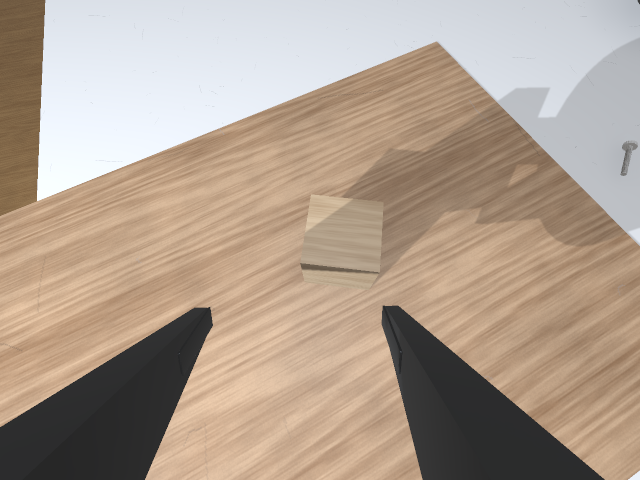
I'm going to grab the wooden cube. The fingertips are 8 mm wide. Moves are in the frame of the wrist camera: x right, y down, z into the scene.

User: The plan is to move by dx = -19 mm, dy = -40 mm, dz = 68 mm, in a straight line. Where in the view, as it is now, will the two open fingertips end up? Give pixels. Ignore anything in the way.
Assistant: (220, 221) and (327, 220)

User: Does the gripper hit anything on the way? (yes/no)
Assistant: yes

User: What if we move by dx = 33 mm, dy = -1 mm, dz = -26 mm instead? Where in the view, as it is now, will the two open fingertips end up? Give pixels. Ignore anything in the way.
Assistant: (293, 335) and (513, 333)

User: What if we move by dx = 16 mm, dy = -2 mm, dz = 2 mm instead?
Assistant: (256, 310) and (422, 308)

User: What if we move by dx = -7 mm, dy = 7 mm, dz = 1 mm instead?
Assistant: (193, 334) and (362, 332)

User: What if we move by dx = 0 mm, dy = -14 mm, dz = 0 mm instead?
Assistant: (211, 278) and (381, 276)
